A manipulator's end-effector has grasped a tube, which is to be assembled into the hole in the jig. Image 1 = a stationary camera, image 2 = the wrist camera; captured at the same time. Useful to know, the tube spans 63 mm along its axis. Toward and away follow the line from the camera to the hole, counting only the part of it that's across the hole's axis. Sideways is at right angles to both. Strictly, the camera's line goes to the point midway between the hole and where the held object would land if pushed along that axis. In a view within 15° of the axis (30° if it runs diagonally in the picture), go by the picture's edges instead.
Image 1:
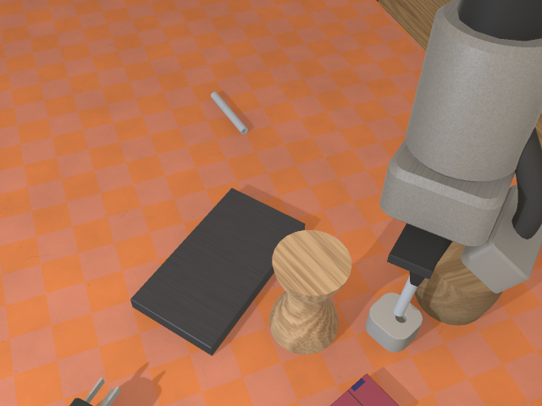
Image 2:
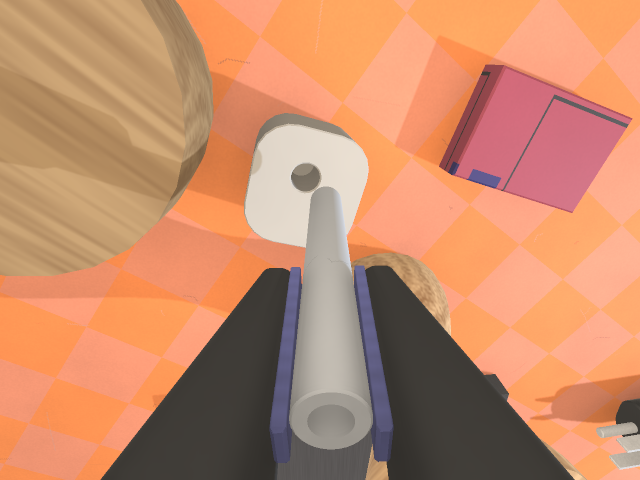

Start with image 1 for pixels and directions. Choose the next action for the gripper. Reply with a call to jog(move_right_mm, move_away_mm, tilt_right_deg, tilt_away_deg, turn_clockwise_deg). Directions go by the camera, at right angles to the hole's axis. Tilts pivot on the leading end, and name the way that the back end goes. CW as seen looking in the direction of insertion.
jog(3.0, 3.7, -3, -7, 0)
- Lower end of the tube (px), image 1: (398, 312)
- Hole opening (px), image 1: (401, 317)
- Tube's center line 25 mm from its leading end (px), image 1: (409, 290)
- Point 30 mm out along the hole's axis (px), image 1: (410, 295)
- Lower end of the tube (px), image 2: (325, 201)
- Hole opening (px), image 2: (305, 178)
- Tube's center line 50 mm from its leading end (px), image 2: (328, 329)
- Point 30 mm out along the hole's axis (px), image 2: (318, 223)
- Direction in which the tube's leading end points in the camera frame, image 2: [0.01, -0.41, 0.91]
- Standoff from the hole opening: 11.2 mm
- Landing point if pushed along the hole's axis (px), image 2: (320, 187)
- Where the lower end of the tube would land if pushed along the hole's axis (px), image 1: (395, 320)
